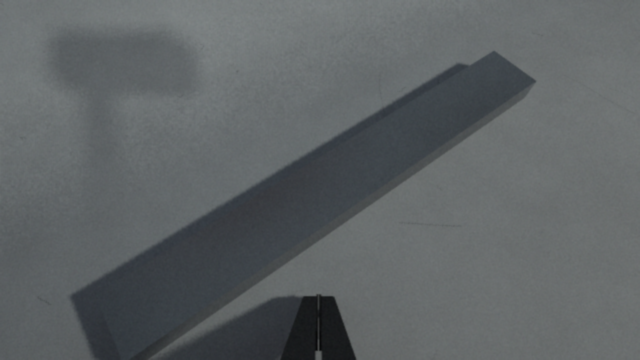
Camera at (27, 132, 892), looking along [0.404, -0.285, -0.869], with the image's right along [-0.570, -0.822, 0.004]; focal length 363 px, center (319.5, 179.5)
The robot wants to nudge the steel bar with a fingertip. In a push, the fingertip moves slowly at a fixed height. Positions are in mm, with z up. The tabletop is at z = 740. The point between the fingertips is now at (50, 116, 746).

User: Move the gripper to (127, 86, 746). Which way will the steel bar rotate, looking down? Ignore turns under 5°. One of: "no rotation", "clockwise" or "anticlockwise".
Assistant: clockwise
